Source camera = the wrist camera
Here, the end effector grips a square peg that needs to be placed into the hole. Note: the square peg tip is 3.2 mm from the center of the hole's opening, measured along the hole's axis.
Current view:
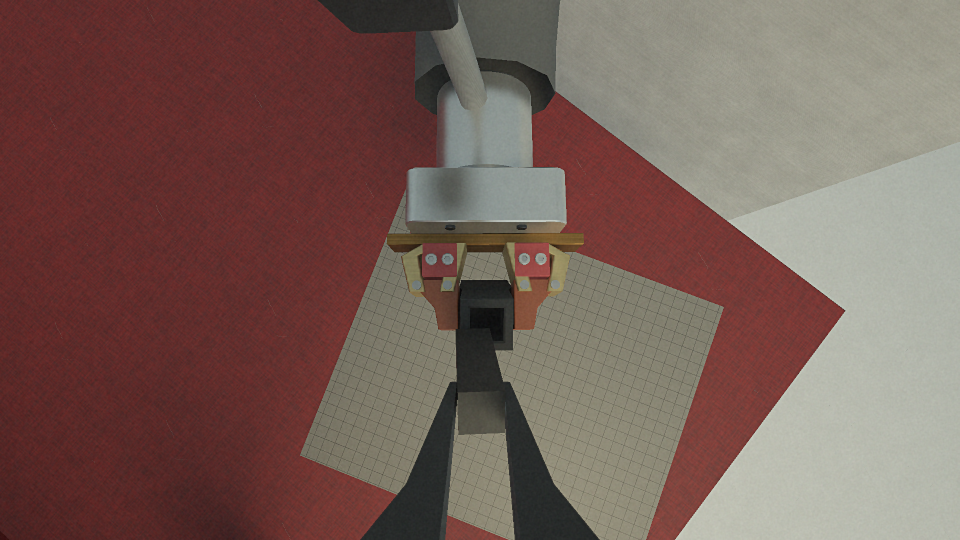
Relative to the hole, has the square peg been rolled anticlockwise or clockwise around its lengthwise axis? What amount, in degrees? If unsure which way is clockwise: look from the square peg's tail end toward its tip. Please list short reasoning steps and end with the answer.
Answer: Across its tip, its midline runs from [455, 344] to [489, 343]
Matched to the hole, that would run from [455, 344] to [489, 344]
So it's rolled about 0°
Answer: 0°
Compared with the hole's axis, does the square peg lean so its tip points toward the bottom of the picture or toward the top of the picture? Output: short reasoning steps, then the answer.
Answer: Tip at [472, 344]
50 mm back along its center line: [480, 404]
If it were straight, that would be at [471, 385]
The difference has a component of 19.0 px toward the bottom of the picture
At about 2.88 px/mm, that's 19.0 / 2.88 = 6.6 mm
Its tail end leans asin(6.6 / 50) = 8° that way, so its tip points toward the top of the picture
Answer: Up
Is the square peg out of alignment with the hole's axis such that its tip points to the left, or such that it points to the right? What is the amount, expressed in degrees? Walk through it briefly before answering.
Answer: Tip at [472, 344]
50 mm back along its center line: [480, 404]
If it were straight, that would be at [471, 385]
The difference has a component of 9.1 px to the right
At about 2.98 px/mm, that's 9.1 / 2.98 = 3.1 mm
Its tail end leans asin(3.1 / 50) = 4° that way, so its tip points to the left
Answer: Left, 4°
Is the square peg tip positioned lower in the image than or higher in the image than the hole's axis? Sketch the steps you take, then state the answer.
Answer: Tip at [472, 344], hole at [486, 325]
Gap along the axis ≈ 3.2 mm
Pushed straight in, it lands at [472, 342]
Its miss has a component of 17.5 px toward the bottom of the picture
Scale that way ≈ 2.13 px/mm
Offset = 17.5 / 2.13 = 8.2 mm
Answer: Lower
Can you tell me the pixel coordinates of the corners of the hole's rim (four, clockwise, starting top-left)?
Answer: [469, 308], [503, 308], [503, 341], [469, 341]
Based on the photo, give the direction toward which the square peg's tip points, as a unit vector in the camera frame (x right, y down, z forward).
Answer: [-0.07, -0.23, 0.97]
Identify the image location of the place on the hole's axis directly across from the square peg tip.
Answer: [487, 326]
